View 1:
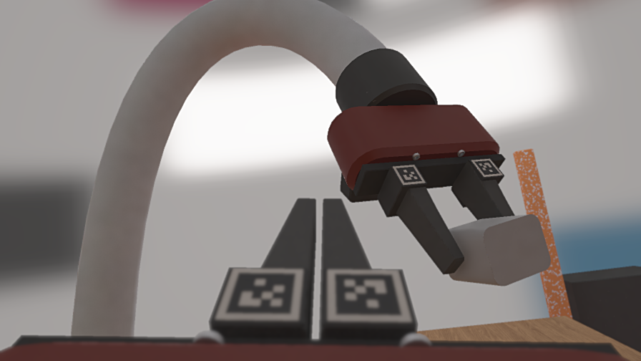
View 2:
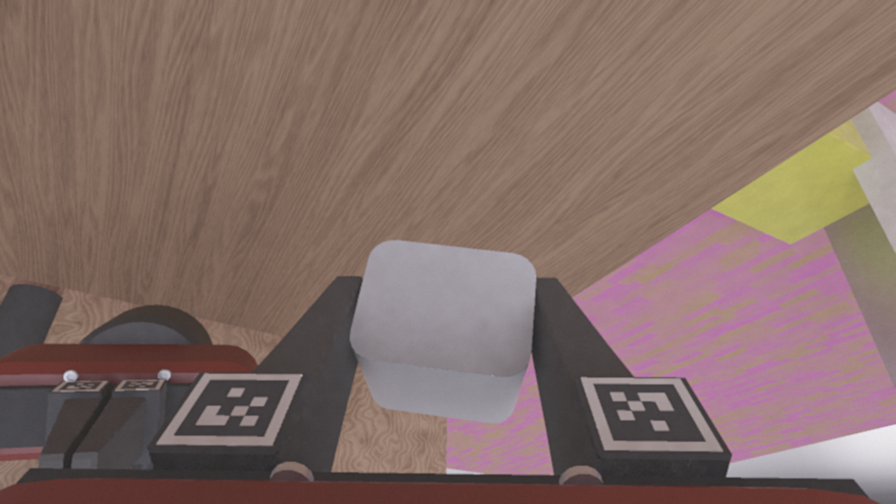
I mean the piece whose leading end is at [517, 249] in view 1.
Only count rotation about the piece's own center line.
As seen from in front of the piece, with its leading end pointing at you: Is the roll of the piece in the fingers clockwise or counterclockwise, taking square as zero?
Counterclockwise
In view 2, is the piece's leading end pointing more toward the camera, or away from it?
Away
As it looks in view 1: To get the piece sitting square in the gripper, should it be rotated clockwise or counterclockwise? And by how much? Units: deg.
7° clockwise
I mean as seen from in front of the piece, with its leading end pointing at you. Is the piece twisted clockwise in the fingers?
No
